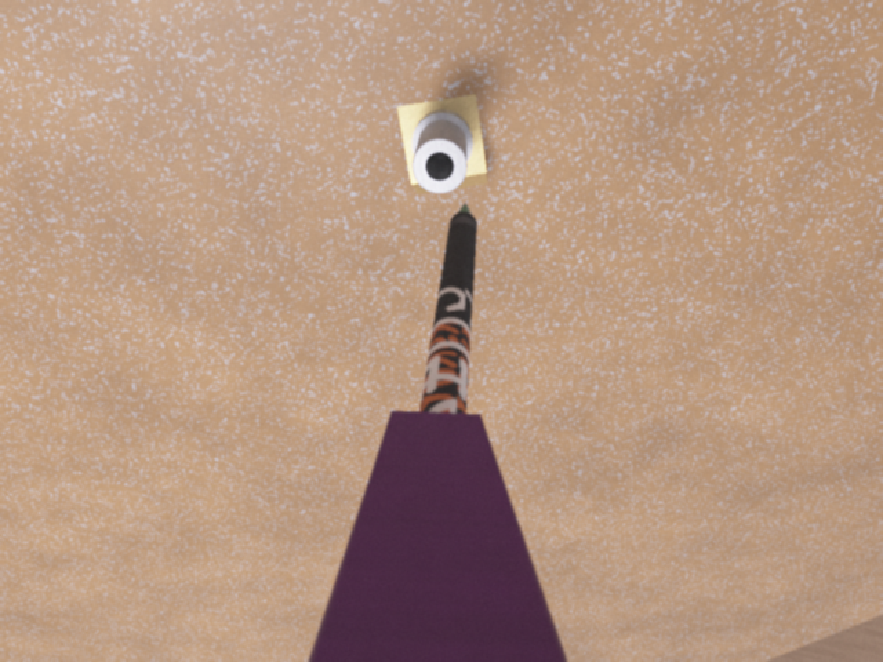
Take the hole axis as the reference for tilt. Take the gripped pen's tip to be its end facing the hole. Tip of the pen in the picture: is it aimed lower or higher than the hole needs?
higher

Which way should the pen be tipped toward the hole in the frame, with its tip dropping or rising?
dropping

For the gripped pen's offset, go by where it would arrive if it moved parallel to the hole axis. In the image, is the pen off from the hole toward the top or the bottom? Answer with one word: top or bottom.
bottom

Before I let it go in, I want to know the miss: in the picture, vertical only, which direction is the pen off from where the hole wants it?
Down

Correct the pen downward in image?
No

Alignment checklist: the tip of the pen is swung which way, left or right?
right

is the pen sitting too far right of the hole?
yes

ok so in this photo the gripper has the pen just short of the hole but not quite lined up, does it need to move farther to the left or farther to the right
farther to the left

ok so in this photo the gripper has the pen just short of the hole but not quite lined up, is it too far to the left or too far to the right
too far to the right
